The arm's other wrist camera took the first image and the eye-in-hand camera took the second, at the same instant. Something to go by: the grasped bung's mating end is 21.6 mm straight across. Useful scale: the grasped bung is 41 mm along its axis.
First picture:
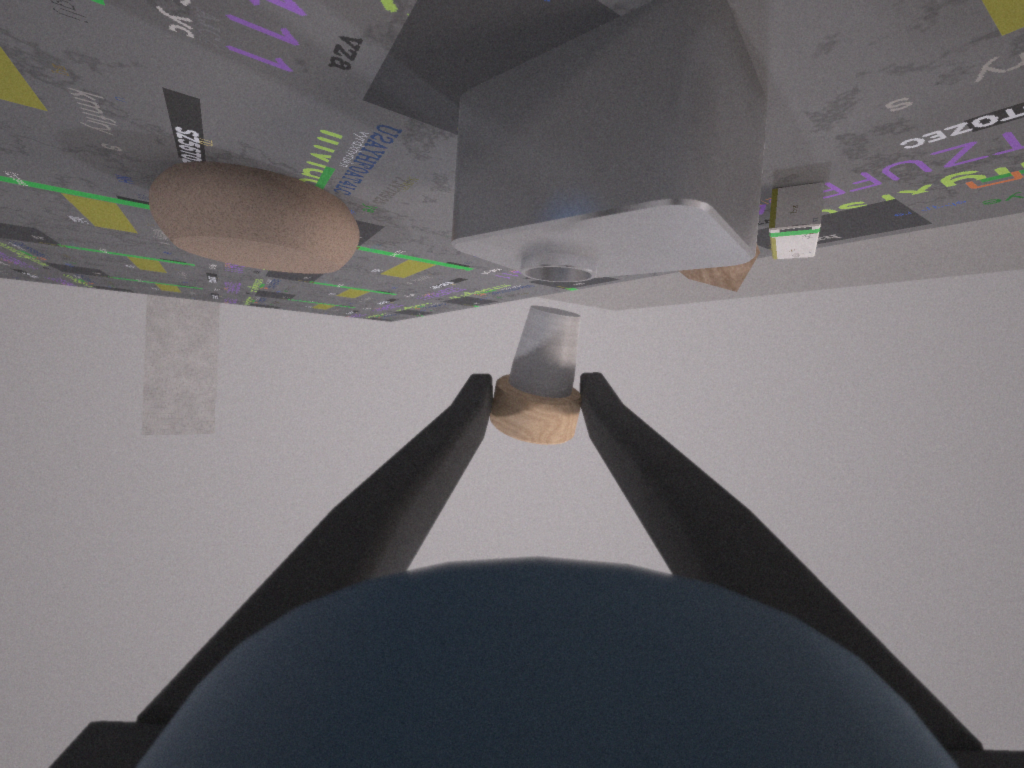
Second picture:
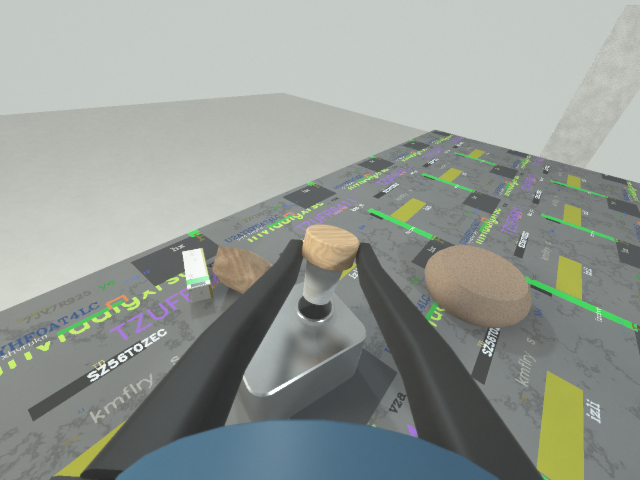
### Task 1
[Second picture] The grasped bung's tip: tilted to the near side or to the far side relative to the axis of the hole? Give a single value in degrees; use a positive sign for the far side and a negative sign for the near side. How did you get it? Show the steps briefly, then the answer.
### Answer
Tip at (316, 296)
30 mm back along its center line: (328, 252)
If it were straight, that would be at (321, 258)
The difference has a component of 8.4 px to the far side
At about 1.13 px/mm, that's 8.4 / 1.13 = 7.4 mm
Its tail end leans asin(7.4 / 30) = 14° that way, so its tip points to the near side
Answer: -14
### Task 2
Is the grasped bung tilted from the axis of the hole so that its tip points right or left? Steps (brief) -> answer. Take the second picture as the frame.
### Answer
Tip at (316, 296)
30 mm back along its center line: (328, 252)
If it were straight, that would be at (321, 258)
The difference has a component of 6.7 px right
At about 1.8 px/mm, that's 6.7 / 1.8 = 3.7 mm
Its tail end leans asin(3.7 / 30) = 7° that way, so its tip points left
Answer: left
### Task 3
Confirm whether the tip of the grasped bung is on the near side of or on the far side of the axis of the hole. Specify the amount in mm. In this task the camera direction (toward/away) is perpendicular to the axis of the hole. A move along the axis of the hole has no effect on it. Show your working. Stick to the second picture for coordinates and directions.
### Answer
The second picture: tip at (316, 296), hole at (315, 305)
The first picture: tip at (555, 311), hole at (558, 274)
Let g be the gap along the axis, d the offset away from the second picture's camera, and s the offset to the right in the second picture
s ≈ 0.2 mm
In the second picture it looks 5.5 mm out along the axis: 0.65 g + 0.76 d = 5.5
In the first picture it looks 11.6 mm out along the axis: 0.98 g + 0.21 d - 0.01 s = 11.6
Solving: g = 12.6 mm, d = -3.5 mm
Answer: near side, 3.5 mm
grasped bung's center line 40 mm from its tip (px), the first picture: (532, 423)
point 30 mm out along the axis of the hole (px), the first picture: (552, 364)
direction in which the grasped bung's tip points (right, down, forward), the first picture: [0.18, -0.94, -0.28]
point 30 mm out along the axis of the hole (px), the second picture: (319, 271)
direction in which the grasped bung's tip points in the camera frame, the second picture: [-0.24, 0.90, 0.38]
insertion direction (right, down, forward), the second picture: [-0.10, 0.80, 0.60]
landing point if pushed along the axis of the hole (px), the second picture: (314, 309)
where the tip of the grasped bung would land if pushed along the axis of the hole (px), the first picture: (558, 272)
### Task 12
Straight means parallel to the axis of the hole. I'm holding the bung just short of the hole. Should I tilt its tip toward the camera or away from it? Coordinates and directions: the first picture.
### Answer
Away from the camera.
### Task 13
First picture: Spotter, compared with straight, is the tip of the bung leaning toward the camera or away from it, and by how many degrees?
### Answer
Toward the camera, 14°
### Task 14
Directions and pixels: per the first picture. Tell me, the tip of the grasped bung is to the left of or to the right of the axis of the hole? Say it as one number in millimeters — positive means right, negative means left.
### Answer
0.0
